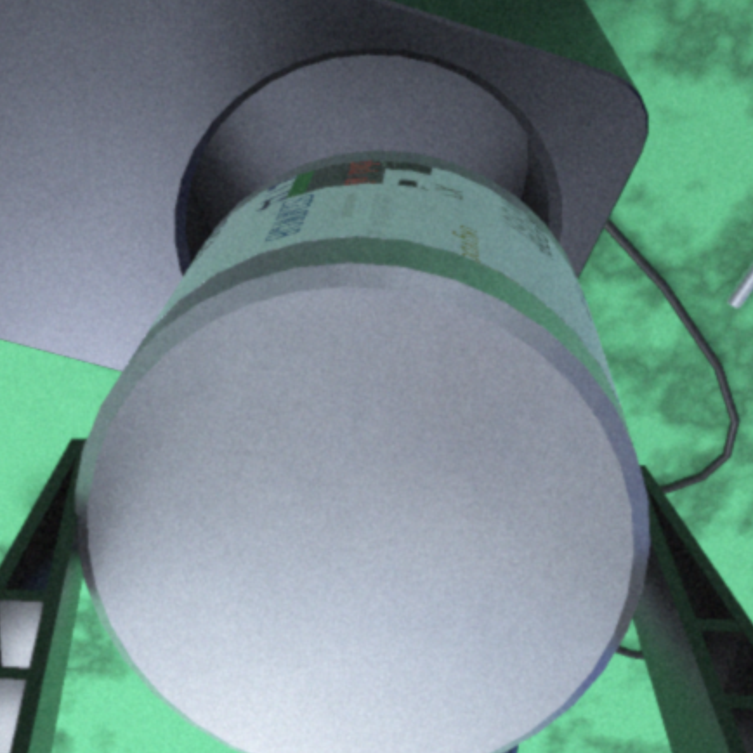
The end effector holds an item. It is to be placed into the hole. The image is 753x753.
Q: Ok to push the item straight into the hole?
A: No. Tilt the item's tail end 4.6° right and 13.8° away from the camera, pivoting on its leading end. Then guide it straight in.

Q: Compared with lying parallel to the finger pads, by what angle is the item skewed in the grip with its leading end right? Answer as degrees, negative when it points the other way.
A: 7.2
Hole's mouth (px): (368, 234)
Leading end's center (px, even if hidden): (381, 351)
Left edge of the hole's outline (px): (187, 254)
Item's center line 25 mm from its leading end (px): (373, 411)
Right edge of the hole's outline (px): (551, 213)
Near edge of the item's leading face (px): (364, 161)
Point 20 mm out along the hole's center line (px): (374, 289)
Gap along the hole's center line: 3.97 cm
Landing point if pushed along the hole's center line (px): (368, 234)
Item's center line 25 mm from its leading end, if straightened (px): (391, 447)
